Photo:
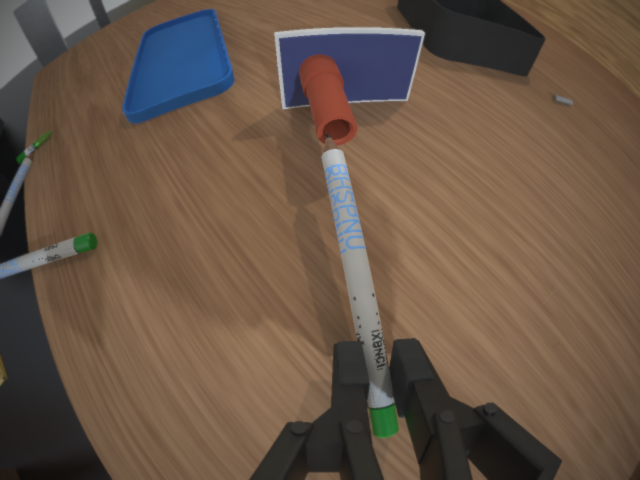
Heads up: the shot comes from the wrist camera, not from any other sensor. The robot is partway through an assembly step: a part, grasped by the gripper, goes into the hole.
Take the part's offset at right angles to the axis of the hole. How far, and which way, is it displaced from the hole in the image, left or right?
5.2 mm left
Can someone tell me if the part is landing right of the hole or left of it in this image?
It's landing left of it.
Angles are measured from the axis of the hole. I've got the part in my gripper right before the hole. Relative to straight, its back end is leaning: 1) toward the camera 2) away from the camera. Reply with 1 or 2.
2
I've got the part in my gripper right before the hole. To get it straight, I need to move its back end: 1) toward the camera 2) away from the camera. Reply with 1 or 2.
1
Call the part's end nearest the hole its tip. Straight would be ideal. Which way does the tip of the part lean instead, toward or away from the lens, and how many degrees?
Toward the lens, 8°
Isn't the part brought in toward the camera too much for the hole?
Yes
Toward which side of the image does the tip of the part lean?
Right
